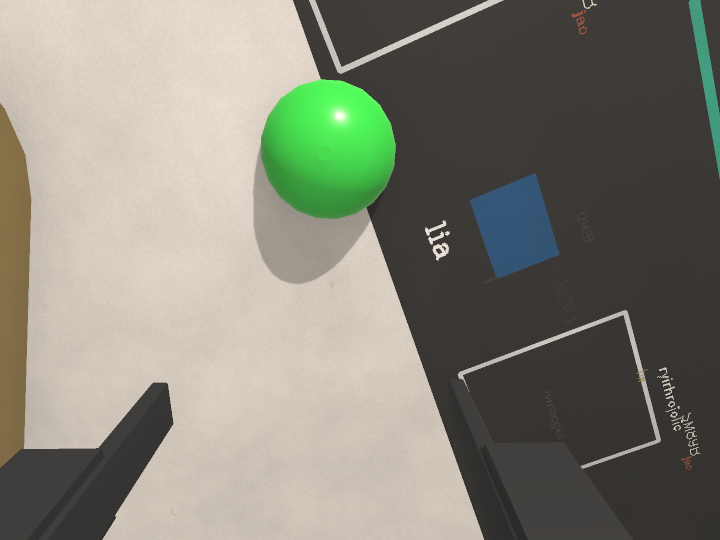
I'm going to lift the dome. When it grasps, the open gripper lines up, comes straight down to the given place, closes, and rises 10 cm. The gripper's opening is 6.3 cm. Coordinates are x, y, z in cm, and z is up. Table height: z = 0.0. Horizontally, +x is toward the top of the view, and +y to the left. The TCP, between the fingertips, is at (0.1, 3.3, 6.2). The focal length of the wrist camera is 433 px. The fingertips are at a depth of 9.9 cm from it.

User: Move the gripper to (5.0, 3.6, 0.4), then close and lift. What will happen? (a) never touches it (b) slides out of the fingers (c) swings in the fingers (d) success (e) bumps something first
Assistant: d
